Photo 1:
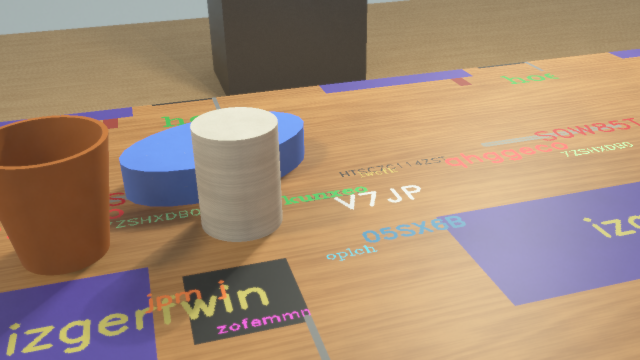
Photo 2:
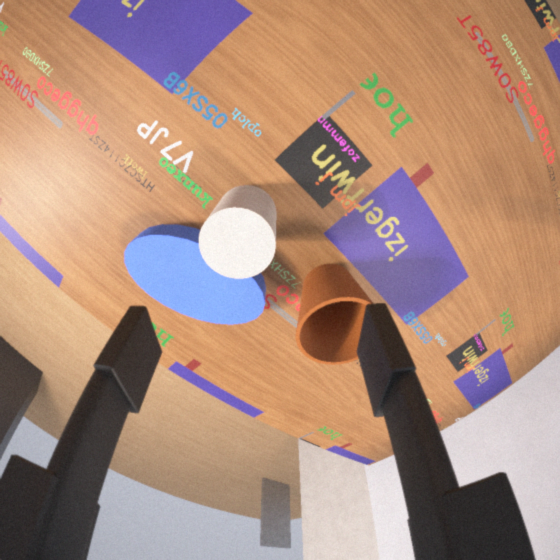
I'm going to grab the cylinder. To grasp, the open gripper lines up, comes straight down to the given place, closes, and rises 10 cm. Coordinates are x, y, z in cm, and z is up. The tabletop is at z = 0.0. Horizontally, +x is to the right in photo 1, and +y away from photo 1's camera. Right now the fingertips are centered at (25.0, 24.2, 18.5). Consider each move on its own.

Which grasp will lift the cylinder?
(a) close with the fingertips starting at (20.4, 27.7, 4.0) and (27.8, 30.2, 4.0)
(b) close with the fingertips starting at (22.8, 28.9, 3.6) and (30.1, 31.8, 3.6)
(a)

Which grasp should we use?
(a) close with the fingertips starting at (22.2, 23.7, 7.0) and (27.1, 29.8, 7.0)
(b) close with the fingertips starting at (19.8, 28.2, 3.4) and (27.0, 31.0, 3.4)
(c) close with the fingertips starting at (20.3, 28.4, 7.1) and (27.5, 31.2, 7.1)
(a)

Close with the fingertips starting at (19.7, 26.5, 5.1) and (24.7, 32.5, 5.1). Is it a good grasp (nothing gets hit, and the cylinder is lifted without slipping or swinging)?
No.

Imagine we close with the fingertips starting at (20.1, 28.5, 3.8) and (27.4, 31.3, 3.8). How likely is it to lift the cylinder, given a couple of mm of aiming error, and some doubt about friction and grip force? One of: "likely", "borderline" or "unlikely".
unlikely

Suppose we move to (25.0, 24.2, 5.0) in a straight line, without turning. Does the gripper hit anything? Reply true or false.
true

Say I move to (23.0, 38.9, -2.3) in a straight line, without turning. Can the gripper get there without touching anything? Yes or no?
No

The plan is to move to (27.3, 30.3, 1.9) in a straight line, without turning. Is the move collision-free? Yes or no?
No

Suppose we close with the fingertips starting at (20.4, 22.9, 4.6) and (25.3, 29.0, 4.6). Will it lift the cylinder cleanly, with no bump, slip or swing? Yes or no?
No
